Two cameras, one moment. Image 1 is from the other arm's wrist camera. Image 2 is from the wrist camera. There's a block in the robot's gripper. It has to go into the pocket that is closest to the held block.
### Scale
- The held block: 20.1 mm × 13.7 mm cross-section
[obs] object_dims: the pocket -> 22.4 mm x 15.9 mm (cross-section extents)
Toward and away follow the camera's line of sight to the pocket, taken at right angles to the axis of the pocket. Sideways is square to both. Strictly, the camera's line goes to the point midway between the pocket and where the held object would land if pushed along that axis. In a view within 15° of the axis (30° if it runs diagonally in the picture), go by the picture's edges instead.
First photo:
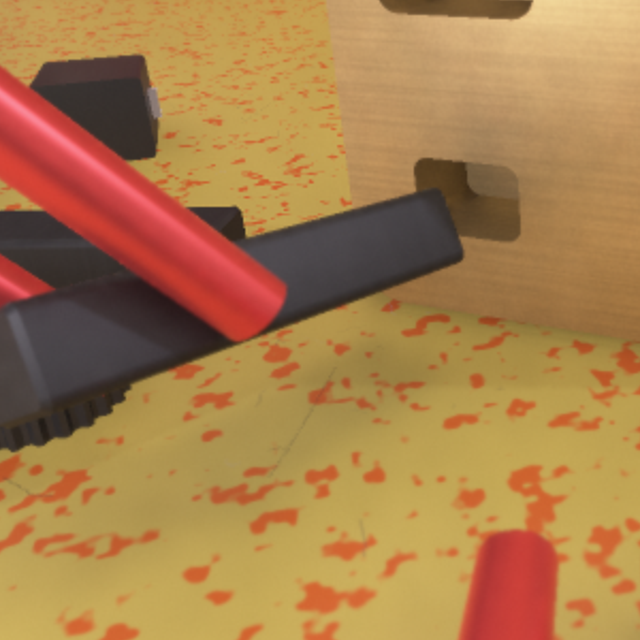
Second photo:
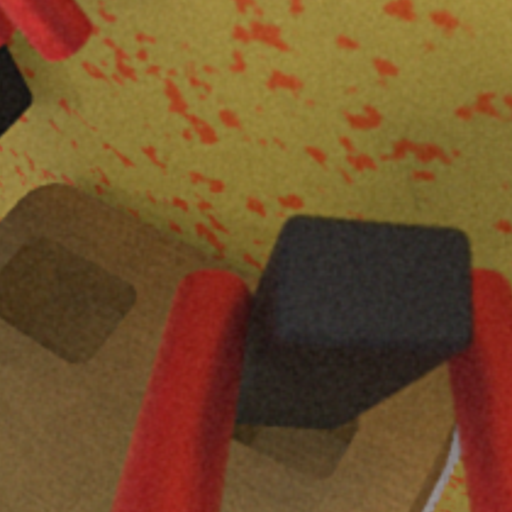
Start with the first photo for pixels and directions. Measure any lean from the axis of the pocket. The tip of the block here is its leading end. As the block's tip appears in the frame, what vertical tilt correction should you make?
Tip tilted up
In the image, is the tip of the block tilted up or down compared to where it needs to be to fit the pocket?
down
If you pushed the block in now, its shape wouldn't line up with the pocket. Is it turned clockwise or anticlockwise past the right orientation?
It's turned anticlockwise past it.
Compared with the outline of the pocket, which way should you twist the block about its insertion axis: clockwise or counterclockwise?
Twist it clockwise.
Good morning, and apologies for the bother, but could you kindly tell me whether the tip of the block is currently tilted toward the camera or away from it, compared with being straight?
Toward
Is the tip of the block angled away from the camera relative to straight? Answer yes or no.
no
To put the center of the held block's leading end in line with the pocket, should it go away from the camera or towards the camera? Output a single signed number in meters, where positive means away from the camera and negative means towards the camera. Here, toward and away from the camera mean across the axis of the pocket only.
0.0000
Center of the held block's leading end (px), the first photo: (421, 235)
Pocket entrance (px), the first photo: (466, 200)
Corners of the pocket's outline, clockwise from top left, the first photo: (412, 156), (517, 167), (521, 244), (419, 230)
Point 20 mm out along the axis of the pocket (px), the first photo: (415, 240)
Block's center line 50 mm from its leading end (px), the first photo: (140, 326)
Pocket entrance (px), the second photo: (293, 425)
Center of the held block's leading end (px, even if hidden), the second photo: (284, 389)
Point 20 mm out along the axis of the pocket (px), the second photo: (283, 384)
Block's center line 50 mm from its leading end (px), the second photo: (345, 320)
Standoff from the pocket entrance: 0.0178 m
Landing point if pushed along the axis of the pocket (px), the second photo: (293, 425)
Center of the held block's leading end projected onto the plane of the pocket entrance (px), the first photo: (466, 200)
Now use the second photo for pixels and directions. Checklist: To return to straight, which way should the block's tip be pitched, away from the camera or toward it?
The tip should be pitched 16° toward the camera.
